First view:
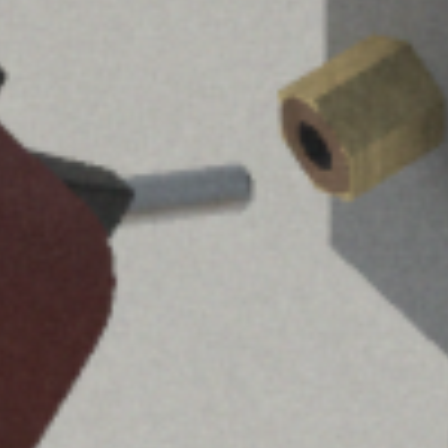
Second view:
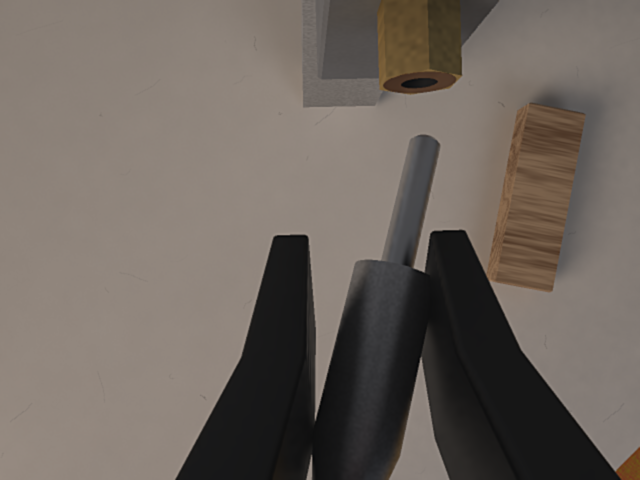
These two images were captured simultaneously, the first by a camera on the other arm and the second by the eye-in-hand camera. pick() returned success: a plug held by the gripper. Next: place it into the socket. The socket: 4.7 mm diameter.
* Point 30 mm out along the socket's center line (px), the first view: [21, 327]
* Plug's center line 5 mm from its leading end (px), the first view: [190, 193]

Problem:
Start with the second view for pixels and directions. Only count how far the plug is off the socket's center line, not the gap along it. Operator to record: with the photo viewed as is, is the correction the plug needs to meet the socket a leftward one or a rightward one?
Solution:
Leftward

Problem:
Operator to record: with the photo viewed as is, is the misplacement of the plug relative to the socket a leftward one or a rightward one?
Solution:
Rightward
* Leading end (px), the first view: [246, 186]
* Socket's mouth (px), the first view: [314, 146]

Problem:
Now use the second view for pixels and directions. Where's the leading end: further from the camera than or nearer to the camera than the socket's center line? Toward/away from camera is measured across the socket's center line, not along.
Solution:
Nearer

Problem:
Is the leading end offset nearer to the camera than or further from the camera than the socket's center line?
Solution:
Nearer
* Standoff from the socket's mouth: 7.6 mm

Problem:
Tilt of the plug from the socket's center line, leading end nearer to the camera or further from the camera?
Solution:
Further

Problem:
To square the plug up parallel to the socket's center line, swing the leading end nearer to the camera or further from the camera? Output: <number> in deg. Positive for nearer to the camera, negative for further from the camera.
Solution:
18
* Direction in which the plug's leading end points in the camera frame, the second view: [0.26, -0.93, 0.25]
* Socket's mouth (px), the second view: [419, 83]

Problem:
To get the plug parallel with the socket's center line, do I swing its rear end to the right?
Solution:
Yes

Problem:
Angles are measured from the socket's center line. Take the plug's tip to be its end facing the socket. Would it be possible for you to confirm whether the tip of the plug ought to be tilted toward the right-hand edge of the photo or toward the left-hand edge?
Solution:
It ought to be tilted toward the left-hand edge.
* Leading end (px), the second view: [425, 140]
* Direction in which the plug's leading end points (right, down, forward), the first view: [0.90, -0.17, 0.40]
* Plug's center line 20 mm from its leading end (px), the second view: [391, 289]
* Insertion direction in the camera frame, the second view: [-0.03, -1.00, 0.00]
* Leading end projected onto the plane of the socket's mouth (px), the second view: [424, 80]
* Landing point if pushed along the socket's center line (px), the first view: [318, 142]
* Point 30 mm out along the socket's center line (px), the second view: [425, 314]

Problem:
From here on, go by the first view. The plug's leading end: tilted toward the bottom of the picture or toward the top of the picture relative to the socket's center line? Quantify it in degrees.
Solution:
22° down

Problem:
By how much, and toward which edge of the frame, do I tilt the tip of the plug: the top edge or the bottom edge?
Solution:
22° toward the top edge
